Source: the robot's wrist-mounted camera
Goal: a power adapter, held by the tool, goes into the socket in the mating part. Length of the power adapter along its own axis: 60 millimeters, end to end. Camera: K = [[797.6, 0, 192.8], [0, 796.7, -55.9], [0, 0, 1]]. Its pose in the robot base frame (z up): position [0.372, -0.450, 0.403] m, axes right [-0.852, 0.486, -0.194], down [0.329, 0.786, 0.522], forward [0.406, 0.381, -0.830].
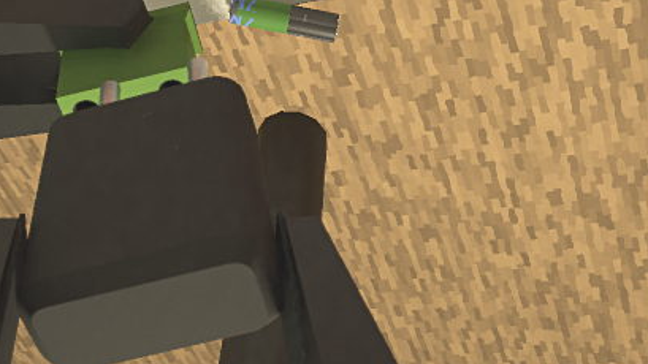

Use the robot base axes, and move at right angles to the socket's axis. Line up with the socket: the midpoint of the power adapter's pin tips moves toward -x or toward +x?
+x

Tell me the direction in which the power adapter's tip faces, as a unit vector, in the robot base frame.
[0.26, -0.02, -0.97]

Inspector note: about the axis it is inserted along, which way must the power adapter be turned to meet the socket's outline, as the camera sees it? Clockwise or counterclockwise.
clockwise

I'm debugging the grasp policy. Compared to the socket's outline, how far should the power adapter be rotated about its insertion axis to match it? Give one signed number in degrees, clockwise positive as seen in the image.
2°

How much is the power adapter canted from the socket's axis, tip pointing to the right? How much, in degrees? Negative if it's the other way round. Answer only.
1

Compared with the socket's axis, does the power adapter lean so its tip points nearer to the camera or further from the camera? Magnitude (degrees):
further, 3°

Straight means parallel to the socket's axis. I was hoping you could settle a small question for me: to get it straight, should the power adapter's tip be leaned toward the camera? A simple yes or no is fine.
Yes

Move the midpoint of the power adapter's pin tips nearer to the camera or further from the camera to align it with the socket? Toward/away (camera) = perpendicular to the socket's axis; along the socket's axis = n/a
further

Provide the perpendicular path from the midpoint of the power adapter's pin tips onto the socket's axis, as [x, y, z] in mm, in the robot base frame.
[7.9, 3.4, 1.8]

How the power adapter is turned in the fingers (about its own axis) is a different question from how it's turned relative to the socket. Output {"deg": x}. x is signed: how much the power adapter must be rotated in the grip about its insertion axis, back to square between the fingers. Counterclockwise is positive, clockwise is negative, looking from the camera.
{"deg": -18}

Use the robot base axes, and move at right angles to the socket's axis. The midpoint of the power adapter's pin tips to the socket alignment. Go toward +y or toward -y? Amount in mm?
+y, 3.4 mm

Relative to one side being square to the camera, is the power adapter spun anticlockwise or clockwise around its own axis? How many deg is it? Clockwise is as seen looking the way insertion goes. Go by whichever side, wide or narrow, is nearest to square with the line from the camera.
anticlockwise, 18°
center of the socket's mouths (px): [129, 100]
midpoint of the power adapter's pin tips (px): [153, 76]
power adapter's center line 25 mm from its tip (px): [152, 156]
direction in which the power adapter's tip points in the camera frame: [-0.04, -0.43, 0.90]
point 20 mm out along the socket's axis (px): [128, 168]

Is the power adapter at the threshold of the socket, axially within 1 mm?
yes
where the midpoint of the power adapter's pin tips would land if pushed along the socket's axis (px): [153, 73]
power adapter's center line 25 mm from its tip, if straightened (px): [156, 161]
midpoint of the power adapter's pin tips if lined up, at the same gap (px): [129, 103]
